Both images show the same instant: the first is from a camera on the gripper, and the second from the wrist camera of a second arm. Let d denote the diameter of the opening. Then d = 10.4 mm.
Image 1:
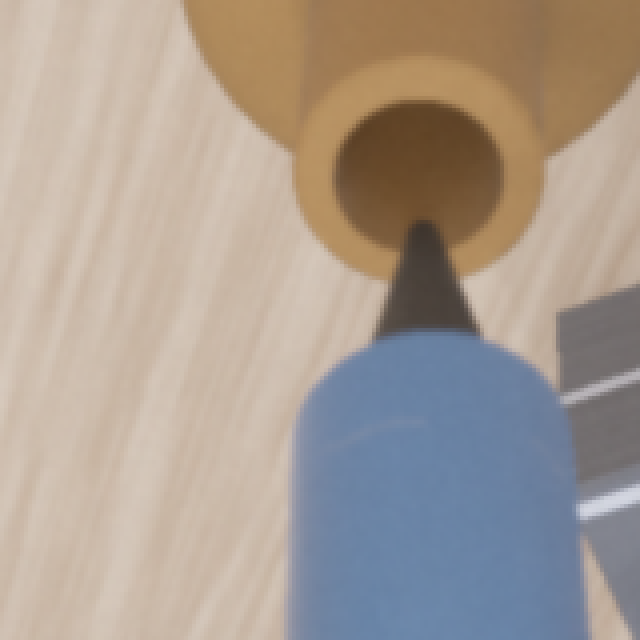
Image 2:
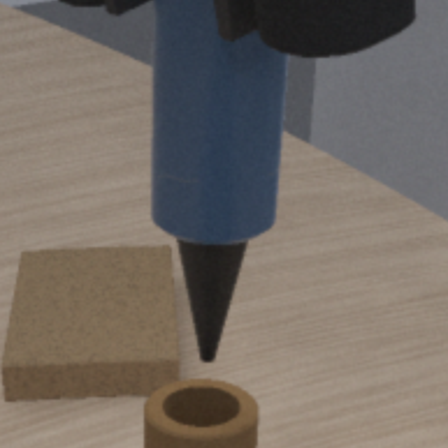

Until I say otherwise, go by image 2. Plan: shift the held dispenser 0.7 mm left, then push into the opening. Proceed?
Not yet. Swing the held dispenser's rear end 2° away from the camera, pivoting on its tip. Then make that move, and slide it straight in.
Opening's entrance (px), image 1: [418, 178]
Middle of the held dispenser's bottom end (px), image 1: [423, 233]
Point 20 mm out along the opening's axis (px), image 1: [412, 364]
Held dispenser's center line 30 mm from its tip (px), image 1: [434, 560]
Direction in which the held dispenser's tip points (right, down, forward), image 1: [0.02, -0.72, 0.70]
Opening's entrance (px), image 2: [201, 406]
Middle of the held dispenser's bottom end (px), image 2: [207, 359]
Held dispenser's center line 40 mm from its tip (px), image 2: [219, 68]
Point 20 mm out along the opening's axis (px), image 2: [204, 272]
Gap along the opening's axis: 7.3 mm
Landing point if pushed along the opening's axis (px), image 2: [206, 405]
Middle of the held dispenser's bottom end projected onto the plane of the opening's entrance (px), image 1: [425, 170]

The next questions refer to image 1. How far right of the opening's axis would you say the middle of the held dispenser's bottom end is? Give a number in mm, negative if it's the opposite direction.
0.4

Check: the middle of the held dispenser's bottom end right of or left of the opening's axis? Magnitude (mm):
Right, 0.4 mm

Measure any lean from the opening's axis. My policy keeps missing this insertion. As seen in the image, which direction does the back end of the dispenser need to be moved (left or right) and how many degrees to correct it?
Left, 2 degrees
